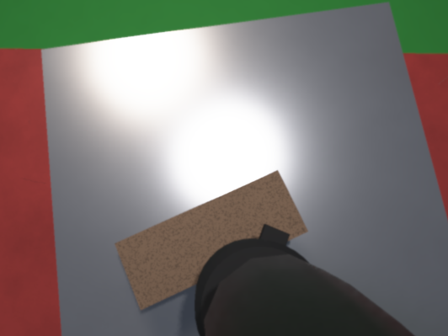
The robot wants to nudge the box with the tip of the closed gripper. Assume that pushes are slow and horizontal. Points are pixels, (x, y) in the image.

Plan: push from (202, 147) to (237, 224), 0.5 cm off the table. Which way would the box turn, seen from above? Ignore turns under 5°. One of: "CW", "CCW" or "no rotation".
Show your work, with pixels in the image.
In the image, it goes mostly down.
The center of mass is at (210, 236).
The push's line passes right of the center of mass.
Pushing down, right of the center of mass, turns it clockwise.
Answer: CW
